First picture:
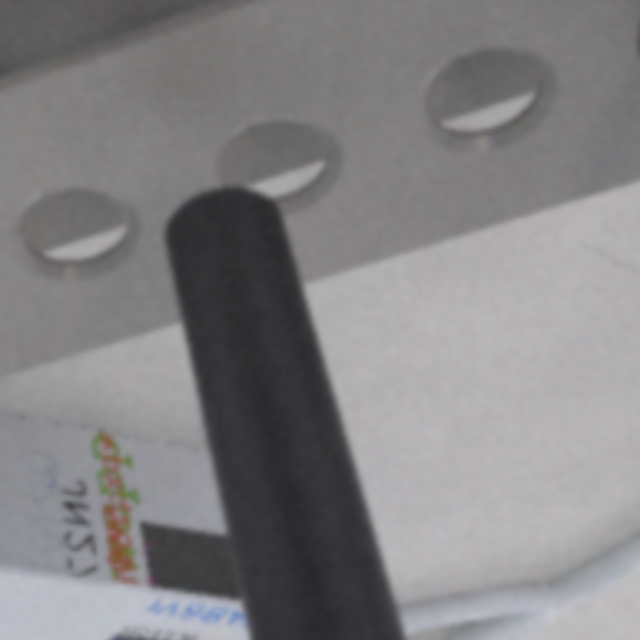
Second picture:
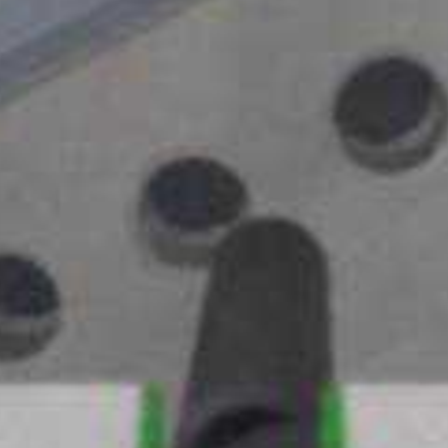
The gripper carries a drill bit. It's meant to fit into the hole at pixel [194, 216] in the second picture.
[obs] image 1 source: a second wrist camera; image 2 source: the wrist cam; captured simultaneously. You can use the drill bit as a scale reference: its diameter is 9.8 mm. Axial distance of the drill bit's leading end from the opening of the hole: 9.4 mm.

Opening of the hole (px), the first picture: (274, 169)
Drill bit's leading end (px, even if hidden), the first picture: (221, 221)
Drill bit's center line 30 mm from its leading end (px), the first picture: (299, 528)
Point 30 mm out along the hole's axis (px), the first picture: (342, 442)
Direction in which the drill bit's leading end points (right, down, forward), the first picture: [-0.06, -0.64, 0.76]
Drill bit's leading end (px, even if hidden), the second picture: (269, 272)
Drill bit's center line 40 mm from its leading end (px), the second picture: (257, 421)
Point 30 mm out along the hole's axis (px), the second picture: (185, 304)
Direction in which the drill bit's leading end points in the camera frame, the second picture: [0.03, -0.37, 0.93]
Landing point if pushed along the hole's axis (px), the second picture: (268, 247)
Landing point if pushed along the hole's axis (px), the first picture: (205, 145)

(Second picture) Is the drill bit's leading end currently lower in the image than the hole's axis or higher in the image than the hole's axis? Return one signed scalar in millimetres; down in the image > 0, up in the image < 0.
2.6

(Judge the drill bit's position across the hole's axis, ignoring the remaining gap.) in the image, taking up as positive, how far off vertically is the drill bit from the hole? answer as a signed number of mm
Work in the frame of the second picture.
-2.6 mm

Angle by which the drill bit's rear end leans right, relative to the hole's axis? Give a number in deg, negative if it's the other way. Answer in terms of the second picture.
-2

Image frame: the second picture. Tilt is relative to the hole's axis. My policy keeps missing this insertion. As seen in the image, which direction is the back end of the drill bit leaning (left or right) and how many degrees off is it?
Left, 2 degrees

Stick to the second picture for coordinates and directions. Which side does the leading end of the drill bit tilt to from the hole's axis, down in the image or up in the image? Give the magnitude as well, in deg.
0 degrees

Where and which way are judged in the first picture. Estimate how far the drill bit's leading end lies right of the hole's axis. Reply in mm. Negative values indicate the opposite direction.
-5.3

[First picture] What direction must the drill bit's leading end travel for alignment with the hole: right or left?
Right
